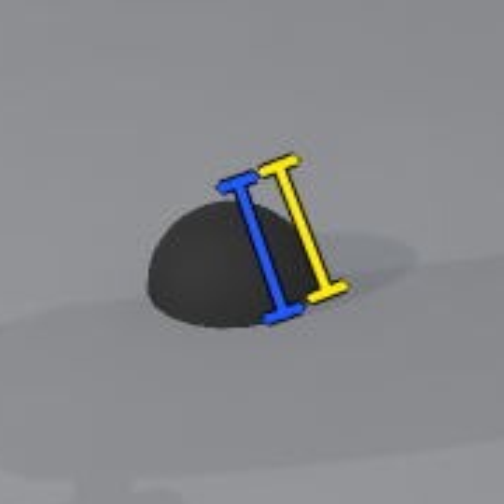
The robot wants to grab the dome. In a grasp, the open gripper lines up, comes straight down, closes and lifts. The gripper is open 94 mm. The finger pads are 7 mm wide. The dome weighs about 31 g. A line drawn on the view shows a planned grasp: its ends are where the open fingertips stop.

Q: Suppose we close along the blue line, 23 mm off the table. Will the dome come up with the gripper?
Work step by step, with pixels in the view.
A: Open fingertips: (237, 182) and (283, 313)
Way in: clear.
The fingers overlap it by 6 mm from their tips.
They meet a corner or a slope.
That's too steep for friction to hold.
Answer: No
